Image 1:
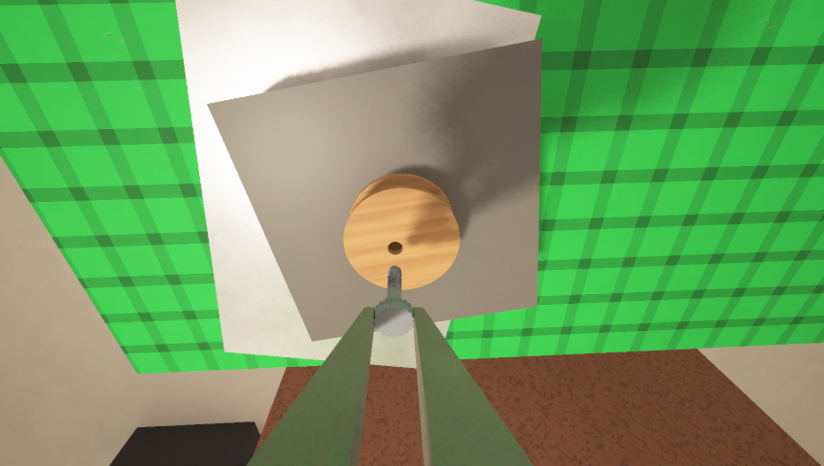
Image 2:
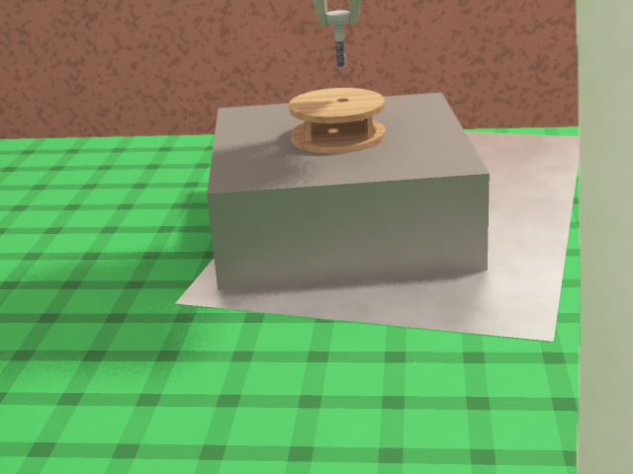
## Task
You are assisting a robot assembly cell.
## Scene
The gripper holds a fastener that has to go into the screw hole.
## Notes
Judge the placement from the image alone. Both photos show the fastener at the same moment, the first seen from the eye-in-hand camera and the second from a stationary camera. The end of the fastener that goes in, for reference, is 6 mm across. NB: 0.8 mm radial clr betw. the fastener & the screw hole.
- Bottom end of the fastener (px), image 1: [394, 270]
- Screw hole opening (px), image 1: [395, 248]
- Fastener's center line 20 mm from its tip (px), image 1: [394, 300]
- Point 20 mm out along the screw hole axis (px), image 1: [394, 271]
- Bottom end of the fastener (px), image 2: [340, 66]
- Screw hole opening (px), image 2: [342, 100]
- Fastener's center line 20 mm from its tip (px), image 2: [339, 32]
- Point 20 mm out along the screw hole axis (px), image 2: [341, 67]
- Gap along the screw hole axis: 21.1 mm
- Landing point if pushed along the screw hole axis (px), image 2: [342, 100]
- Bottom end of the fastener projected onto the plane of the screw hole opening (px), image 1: [395, 246]
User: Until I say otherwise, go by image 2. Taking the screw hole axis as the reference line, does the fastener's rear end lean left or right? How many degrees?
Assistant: 0°
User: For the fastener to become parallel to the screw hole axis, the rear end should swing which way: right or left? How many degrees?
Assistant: 0°
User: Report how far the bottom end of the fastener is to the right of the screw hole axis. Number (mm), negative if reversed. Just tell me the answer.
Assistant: -0.1
